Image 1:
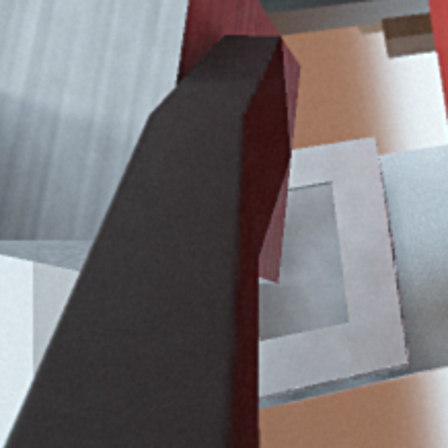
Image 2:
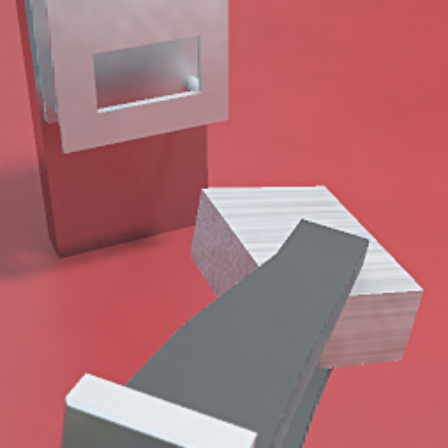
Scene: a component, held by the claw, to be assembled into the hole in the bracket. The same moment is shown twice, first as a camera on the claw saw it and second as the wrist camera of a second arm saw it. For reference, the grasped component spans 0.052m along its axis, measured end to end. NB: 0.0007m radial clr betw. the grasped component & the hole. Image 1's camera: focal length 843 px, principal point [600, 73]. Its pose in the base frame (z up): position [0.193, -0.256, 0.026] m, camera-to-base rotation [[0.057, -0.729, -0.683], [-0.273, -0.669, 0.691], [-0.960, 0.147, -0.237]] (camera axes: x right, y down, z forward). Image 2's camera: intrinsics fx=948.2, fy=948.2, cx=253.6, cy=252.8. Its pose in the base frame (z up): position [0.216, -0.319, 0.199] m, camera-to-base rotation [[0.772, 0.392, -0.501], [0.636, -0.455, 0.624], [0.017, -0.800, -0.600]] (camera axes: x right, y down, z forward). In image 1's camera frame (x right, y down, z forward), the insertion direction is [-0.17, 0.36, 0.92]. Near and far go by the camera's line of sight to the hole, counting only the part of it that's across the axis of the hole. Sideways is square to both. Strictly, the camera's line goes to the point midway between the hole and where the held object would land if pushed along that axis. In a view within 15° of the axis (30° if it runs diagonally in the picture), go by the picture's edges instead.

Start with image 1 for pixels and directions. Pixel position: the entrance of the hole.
[297, 258]
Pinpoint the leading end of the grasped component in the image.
[225, 169]
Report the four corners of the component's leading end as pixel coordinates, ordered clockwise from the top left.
[176, 63], [300, 66], [278, 283], [142, 284]
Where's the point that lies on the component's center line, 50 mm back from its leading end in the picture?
[83, 69]
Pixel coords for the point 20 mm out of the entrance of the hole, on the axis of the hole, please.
[283, 244]
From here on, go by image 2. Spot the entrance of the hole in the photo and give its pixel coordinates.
[148, 74]
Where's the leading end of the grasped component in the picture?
[258, 220]
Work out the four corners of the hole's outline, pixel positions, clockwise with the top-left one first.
[92, 53], [199, 35], [201, 93], [97, 113]
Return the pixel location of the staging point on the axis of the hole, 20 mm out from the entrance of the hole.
[170, 100]
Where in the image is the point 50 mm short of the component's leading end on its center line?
[342, 327]
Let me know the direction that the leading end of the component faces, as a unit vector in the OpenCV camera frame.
[-0.38, -0.51, 0.77]
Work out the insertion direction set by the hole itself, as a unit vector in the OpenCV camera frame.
[-0.42, -0.55, 0.72]
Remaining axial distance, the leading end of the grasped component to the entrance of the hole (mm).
88.4 mm
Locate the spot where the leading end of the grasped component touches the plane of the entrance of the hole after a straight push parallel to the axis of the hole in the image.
[146, 81]
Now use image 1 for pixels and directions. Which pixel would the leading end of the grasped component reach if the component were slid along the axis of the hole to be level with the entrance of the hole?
[307, 259]
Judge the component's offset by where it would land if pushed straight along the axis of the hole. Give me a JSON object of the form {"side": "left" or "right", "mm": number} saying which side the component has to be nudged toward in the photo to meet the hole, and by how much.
{"side": "left", "mm": 2.5}
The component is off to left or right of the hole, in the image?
Right
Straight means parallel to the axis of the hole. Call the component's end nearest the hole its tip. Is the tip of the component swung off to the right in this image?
Yes.
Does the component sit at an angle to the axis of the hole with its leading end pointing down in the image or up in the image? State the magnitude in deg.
Up, 3 degrees
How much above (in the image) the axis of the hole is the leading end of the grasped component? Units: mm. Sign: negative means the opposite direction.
-0.2
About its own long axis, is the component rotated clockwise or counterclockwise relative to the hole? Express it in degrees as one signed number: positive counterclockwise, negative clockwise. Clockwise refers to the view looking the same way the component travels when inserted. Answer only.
-12
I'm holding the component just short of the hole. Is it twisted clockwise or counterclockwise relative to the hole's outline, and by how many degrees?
Clockwise, 12 degrees.
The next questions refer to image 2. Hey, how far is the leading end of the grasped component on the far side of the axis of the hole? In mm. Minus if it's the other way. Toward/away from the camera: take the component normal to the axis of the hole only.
1.6
